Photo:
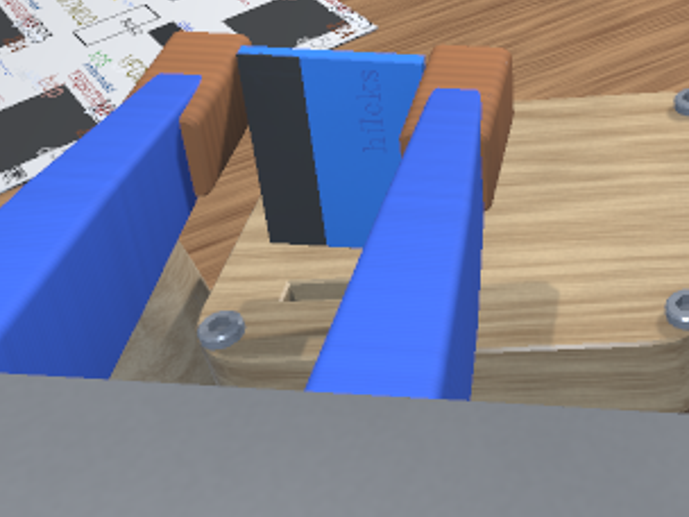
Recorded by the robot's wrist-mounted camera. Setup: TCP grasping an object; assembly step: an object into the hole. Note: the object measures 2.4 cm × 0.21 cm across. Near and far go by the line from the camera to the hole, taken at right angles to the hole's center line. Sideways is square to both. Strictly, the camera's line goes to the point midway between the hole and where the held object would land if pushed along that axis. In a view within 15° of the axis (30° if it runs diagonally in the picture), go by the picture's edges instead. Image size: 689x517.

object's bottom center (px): (355, 244)
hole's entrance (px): (369, 287)
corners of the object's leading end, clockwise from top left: (274, 234), (439, 244), (436, 253), (270, 244)
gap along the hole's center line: 8 mm
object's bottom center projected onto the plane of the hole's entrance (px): (368, 287)
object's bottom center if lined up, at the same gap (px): (356, 243)
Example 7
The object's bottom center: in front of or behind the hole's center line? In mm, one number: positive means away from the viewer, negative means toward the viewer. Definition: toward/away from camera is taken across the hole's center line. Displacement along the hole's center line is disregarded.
0
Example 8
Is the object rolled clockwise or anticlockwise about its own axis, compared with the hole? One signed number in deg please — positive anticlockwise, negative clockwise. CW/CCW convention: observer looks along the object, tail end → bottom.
0
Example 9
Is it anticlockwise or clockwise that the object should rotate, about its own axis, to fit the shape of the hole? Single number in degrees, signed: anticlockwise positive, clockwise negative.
0
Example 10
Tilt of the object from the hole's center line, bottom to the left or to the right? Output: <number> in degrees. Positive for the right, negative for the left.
-7
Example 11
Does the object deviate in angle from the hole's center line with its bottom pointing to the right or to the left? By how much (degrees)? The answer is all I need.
left, 7 degrees
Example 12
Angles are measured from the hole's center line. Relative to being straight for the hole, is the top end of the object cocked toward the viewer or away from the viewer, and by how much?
Toward the viewer, 4°
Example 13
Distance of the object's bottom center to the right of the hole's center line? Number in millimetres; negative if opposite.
0
